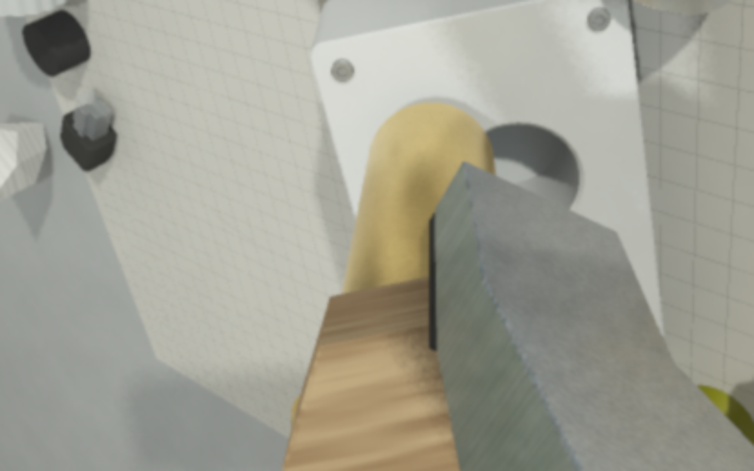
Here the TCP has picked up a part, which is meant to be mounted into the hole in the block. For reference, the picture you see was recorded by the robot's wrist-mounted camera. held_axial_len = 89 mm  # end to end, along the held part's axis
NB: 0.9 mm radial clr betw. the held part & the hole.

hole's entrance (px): (516, 184)
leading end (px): (430, 163)
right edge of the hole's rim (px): (580, 179)
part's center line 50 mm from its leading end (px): (428, 282)
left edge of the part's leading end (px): (368, 169)
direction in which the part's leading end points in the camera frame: [0.00, -0.42, 0.91]
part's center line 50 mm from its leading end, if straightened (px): (431, 324)
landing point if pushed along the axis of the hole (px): (430, 144)
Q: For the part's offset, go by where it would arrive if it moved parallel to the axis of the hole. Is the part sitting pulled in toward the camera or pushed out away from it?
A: Pulled in toward the camera, 10.2 mm.
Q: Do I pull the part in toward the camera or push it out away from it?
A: Push it out away from the camera, 10.2 mm.
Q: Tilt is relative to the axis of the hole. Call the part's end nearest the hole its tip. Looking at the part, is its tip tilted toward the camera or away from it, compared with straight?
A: away
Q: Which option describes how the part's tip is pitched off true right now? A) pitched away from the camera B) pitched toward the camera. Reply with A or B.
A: A
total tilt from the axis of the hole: 8 deg
